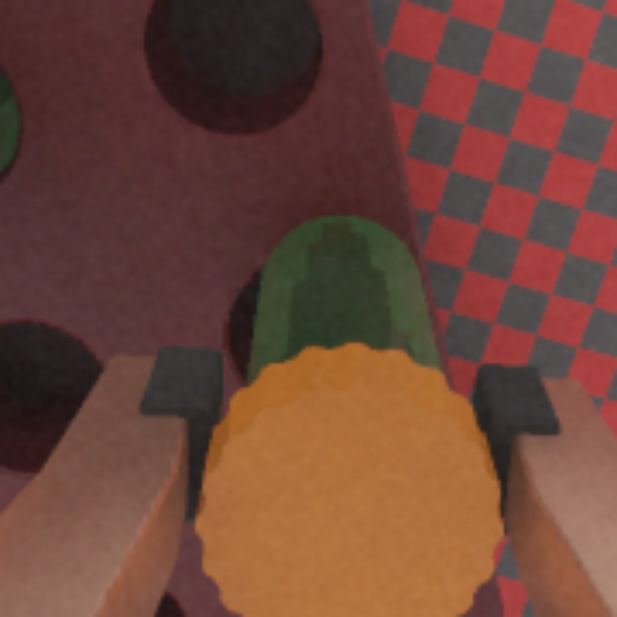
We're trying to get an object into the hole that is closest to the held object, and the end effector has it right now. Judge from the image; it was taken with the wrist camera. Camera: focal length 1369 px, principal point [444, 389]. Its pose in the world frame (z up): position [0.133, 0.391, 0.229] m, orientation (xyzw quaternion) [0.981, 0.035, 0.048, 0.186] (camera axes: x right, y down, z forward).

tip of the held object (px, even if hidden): [341, 291]
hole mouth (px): [309, 337]
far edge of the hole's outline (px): [310, 412]
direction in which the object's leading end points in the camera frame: [-0.08, -0.37, 0.93]
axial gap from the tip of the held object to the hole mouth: 2.0 mm
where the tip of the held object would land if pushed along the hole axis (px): [341, 287]

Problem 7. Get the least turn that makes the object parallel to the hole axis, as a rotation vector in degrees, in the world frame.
[0, 0, 0]

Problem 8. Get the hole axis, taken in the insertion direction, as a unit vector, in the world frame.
[0.00, 0.00, -1.00]

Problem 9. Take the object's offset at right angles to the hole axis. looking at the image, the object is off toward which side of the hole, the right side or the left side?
the right side

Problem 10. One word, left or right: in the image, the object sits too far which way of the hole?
right

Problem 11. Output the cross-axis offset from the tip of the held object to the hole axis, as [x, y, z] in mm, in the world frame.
[-4.1, -7.8, 0.0]

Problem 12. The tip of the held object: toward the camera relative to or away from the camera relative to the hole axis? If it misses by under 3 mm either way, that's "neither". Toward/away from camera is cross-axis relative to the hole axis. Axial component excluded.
toward

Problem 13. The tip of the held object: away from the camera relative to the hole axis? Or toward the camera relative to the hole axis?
toward
